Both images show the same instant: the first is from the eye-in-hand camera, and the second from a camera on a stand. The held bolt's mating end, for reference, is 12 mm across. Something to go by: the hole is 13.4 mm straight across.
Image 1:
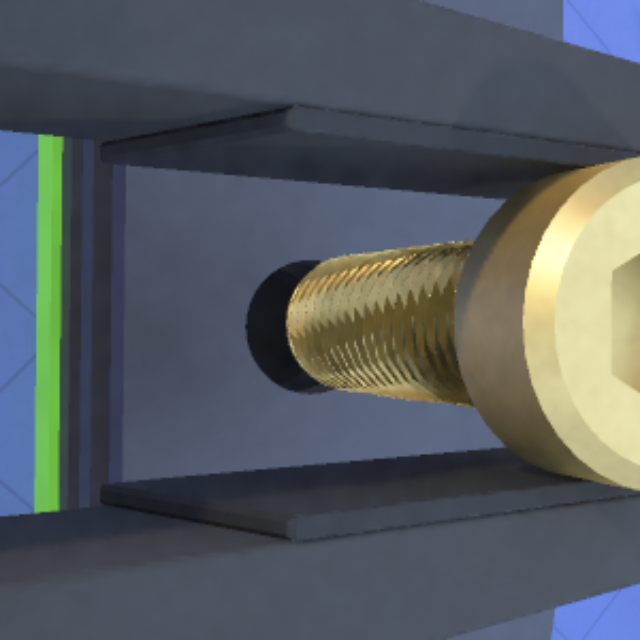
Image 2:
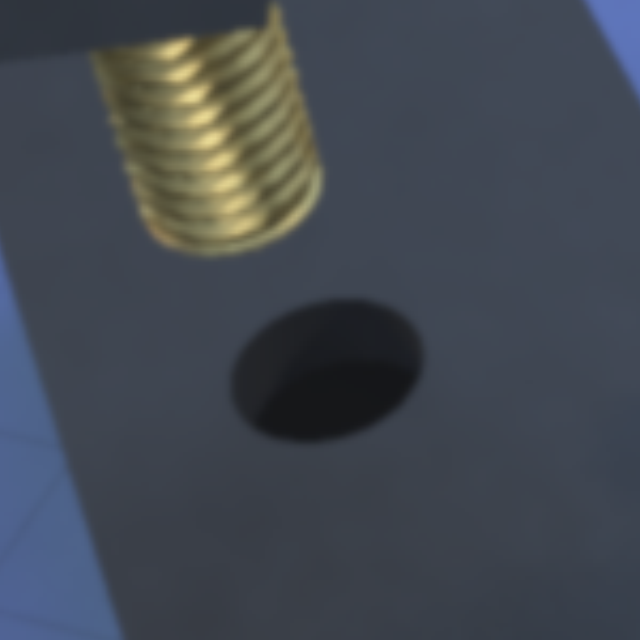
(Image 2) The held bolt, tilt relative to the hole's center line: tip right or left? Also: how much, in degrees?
0 degrees
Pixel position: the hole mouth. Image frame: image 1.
(311, 327)
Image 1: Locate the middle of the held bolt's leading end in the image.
(348, 323)
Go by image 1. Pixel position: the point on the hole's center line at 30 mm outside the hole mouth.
(435, 327)
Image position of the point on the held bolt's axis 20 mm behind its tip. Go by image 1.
(443, 323)
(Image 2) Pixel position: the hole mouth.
(327, 369)
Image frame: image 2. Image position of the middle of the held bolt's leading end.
(233, 196)
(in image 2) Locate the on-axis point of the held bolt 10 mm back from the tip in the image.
(199, 82)
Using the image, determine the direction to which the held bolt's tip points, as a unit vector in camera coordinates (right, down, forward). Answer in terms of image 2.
[0.09, 0.76, 0.64]
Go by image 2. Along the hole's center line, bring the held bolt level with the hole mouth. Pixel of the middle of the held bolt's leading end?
(289, 379)
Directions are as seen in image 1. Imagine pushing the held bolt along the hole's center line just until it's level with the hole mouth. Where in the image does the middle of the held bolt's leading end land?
(286, 323)
